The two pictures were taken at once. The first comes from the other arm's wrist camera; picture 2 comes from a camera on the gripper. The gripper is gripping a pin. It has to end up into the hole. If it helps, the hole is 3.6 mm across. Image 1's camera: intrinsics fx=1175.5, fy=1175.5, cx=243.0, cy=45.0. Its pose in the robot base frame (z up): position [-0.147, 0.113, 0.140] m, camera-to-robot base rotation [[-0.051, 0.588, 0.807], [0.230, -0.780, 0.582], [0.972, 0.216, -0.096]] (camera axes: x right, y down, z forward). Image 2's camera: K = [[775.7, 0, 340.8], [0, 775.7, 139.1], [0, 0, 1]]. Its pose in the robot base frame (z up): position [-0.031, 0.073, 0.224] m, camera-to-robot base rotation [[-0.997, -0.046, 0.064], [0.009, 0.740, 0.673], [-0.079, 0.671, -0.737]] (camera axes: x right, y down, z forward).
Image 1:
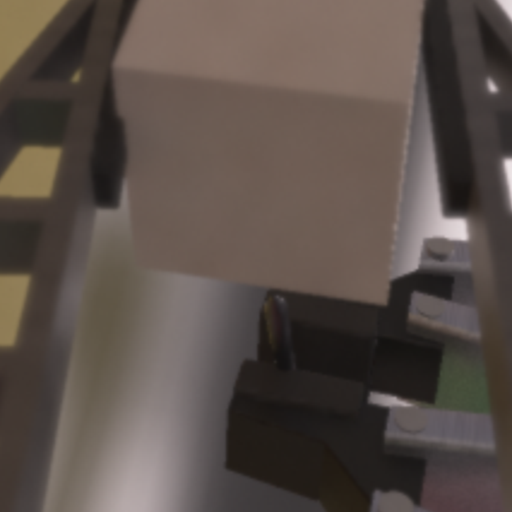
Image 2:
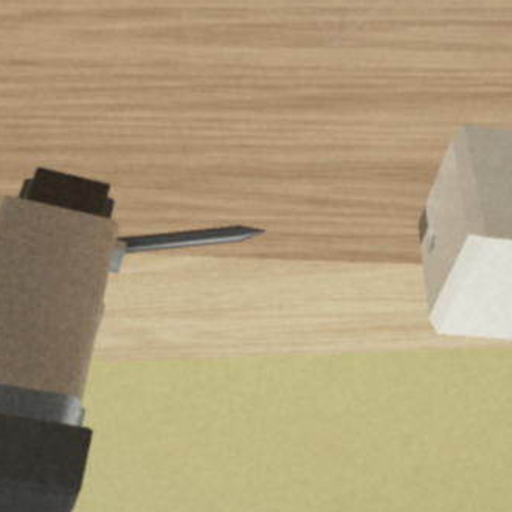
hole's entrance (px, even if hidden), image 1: (277, 151)
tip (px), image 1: (273, 296)
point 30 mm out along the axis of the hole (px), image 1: (275, 316)
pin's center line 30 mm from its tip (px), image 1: (285, 364)
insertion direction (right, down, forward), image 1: [-0.01, -0.75, -0.67]
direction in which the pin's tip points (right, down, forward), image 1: [-0.08, -0.52, -0.85]
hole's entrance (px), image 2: (430, 241)
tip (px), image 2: (265, 230)
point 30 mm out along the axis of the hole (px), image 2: (261, 225)
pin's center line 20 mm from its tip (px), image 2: (152, 242)
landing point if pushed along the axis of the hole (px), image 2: (427, 246)
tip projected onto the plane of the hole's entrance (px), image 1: (275, 135)
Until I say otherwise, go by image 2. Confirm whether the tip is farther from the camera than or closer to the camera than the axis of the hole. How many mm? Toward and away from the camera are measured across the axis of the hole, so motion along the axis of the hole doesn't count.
farther, 2 mm
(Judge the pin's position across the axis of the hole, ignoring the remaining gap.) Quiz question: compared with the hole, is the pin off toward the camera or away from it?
Away from it
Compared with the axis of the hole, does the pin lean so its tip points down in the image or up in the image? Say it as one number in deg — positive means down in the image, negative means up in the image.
-11
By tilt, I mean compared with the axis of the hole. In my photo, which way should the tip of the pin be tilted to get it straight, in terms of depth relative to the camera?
Away from the camera
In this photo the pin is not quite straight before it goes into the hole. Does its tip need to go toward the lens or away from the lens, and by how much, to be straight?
Away from the lens, 13°
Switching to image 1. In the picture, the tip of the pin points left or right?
left
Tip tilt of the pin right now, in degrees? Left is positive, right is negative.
+3°
